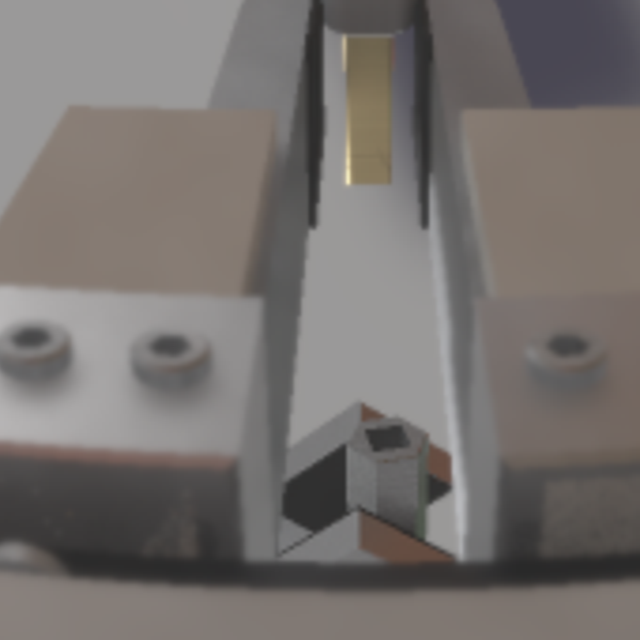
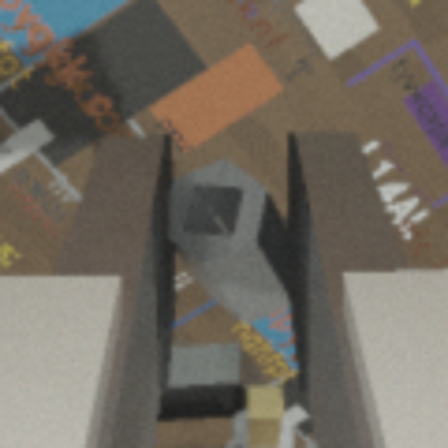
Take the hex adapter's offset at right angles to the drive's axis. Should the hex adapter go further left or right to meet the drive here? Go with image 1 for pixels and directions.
left
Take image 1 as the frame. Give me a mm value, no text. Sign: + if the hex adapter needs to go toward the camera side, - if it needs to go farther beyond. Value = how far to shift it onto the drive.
-2.3
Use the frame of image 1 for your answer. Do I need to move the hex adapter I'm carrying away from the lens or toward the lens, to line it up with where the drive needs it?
I need to move it away from the lens.
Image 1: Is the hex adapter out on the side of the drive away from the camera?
No
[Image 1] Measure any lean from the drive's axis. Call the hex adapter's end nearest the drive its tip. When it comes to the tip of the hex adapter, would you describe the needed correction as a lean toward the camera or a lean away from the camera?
Toward
